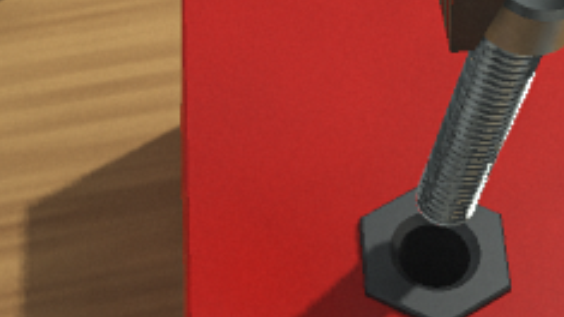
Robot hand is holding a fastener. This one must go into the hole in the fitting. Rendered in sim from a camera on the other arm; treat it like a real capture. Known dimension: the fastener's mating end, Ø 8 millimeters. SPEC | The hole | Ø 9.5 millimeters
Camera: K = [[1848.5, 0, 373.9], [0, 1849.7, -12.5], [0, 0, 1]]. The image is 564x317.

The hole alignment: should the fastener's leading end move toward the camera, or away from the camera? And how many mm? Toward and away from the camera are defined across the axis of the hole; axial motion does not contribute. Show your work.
Tip at (444, 201), hole at (435, 250)
Gap along the axis ≈ 9.0 mm
Pushed straight in, it lands at (436, 237)
Its miss has a component of 13.8 px away from the camera
Scale that way ≈ 6.59 px/mm
Offset = 13.8 / 6.59 = 2.1 mm
Final answer: toward, 2.1 mm
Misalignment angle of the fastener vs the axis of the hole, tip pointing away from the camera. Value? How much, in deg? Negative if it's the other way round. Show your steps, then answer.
If it were straight, the fastener would be seen about 32° from end-on
It's seen about 31° from end-on
Its back end leans 32 - 31 = 1° toward the camera, so its tip points away from the camera
Final answer: +1
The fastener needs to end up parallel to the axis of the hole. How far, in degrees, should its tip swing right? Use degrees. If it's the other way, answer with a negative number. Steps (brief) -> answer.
Tip at (444, 201)
30 mm back along its center line: (495, 77)
If it were straight, that would be at (474, 64)
The difference has a component of 23.1 px right
At about 8.72 px/mm, that's 23.1 / 8.72 = 2.6 mm
Its back end leans asin(2.6 / 30) = 5° that way, so its tip points left
Final answer: +5
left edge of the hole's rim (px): (399, 242)
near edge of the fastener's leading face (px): (438, 226)
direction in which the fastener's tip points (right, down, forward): [-0.16, 0.57, 0.81]
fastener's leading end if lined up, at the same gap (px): (443, 215)
